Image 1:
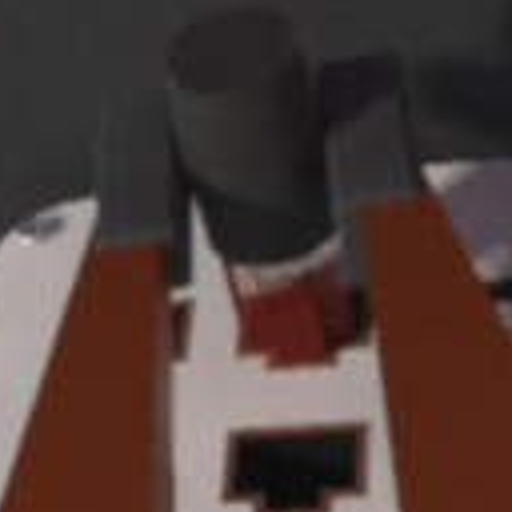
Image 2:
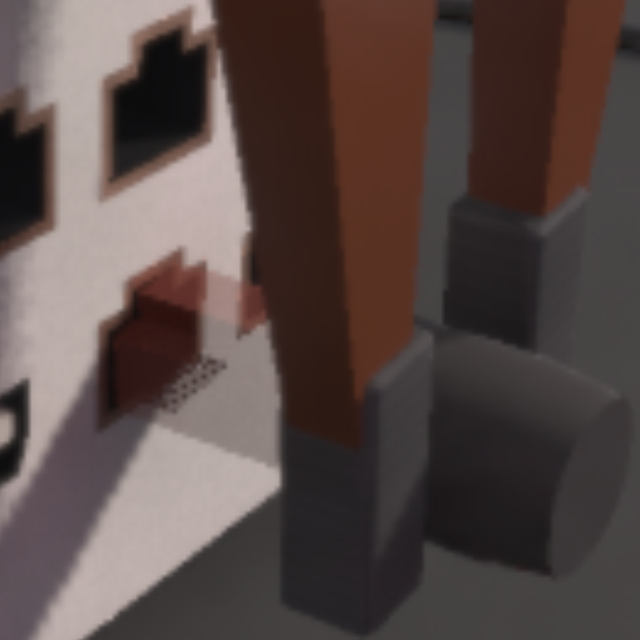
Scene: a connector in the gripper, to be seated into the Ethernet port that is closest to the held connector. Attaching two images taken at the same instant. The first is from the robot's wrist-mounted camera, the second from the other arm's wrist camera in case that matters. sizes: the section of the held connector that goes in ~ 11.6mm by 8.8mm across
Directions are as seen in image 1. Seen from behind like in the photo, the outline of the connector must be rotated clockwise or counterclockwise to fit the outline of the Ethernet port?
clockwise

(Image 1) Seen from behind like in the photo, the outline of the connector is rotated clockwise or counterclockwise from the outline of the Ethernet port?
counterclockwise
